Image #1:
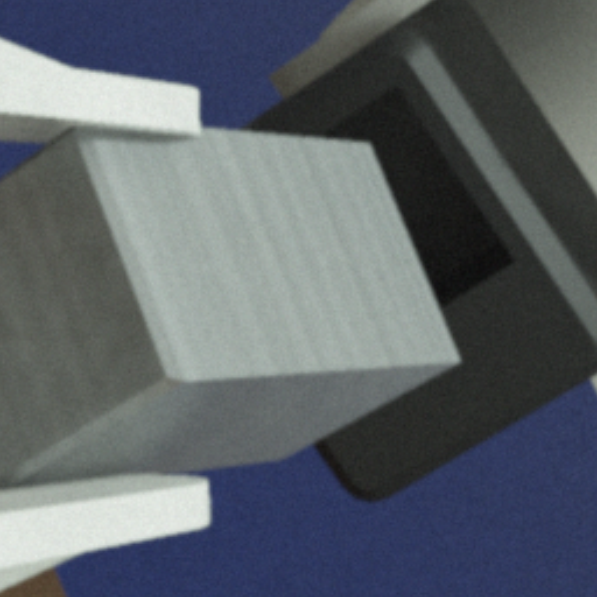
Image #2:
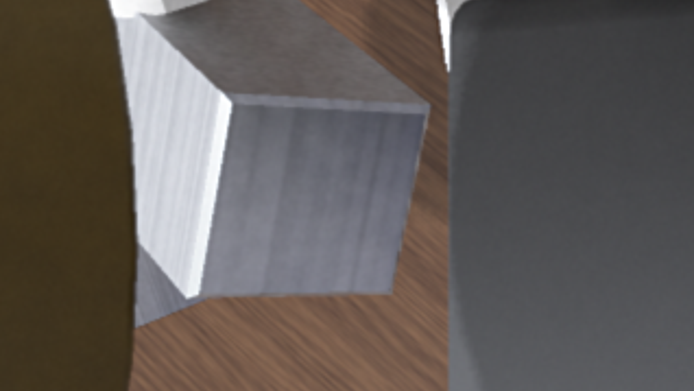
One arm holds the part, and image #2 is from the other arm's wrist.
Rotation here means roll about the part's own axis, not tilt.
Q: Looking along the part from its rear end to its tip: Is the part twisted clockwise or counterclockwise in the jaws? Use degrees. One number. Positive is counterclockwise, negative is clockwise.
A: 25
